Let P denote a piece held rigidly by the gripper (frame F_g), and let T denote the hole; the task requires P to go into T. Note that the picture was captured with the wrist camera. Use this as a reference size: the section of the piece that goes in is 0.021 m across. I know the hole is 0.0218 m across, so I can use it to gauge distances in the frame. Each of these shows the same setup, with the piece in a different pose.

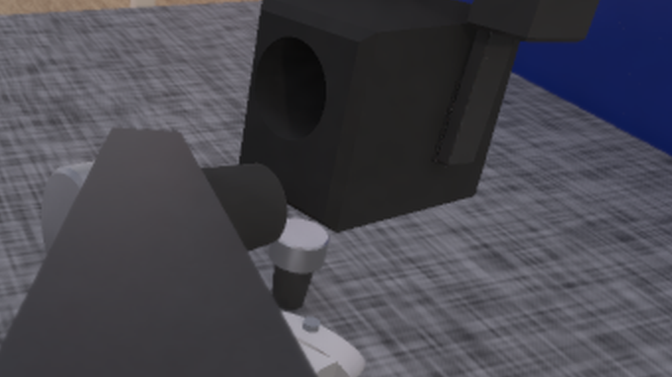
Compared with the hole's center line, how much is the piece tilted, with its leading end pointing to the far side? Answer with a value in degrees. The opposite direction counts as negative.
-3

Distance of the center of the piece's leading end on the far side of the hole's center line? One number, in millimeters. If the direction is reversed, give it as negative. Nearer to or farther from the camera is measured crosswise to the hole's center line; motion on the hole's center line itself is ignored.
2.6

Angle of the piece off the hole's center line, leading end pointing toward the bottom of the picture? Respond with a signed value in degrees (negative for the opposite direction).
0

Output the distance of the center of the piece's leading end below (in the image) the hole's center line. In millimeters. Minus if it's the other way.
22.7

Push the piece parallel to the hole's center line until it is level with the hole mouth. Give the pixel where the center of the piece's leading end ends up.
(298, 195)

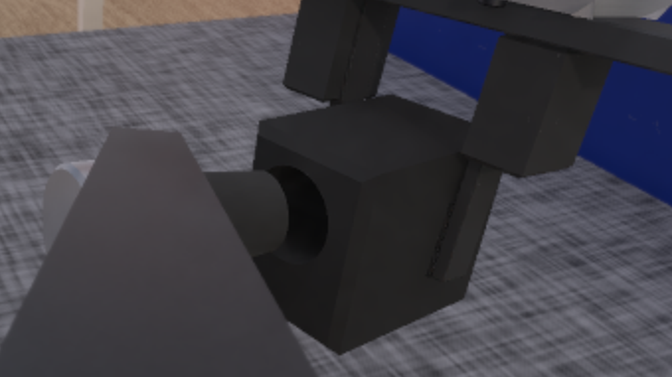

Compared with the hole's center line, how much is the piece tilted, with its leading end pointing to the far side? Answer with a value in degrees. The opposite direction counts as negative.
-7

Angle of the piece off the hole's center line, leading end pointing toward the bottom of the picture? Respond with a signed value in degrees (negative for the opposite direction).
6

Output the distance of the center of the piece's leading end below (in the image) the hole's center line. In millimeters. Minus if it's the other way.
-2.3

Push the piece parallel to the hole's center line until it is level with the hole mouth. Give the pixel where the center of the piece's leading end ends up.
(286, 204)

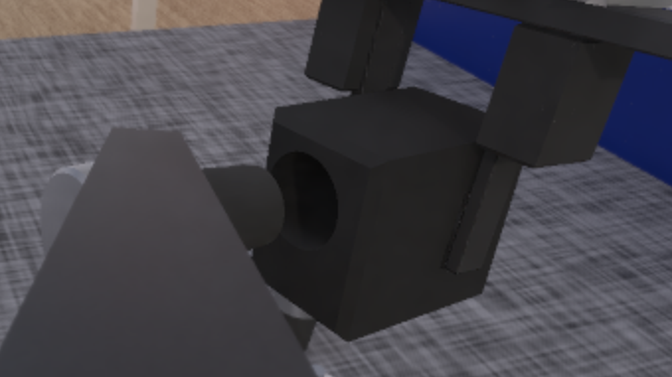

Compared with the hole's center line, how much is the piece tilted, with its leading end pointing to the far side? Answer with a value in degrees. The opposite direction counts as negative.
0

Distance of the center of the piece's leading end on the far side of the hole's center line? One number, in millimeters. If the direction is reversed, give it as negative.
2.0

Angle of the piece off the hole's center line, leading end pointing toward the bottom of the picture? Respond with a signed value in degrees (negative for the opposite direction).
0

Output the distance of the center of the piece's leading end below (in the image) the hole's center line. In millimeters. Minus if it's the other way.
-1.5

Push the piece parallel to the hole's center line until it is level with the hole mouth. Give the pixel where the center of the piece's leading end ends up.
(293, 196)

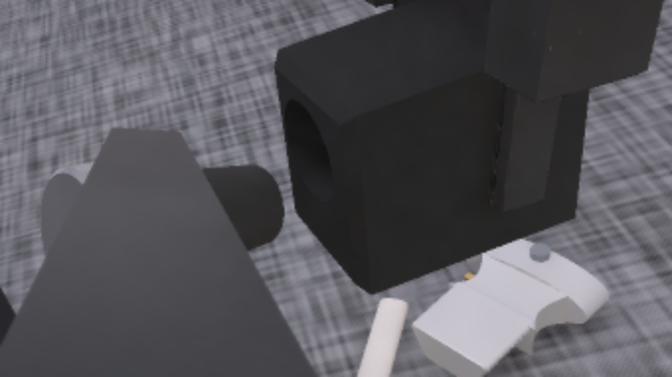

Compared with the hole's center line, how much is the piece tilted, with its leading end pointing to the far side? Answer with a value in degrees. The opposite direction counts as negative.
26

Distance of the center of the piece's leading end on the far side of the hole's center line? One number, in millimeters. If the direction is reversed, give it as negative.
8.7

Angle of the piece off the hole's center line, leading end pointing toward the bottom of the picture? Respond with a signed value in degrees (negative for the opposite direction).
6

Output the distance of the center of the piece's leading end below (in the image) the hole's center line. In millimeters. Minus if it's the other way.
6.8

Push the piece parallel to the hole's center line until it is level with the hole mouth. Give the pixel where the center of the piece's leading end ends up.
(306, 186)
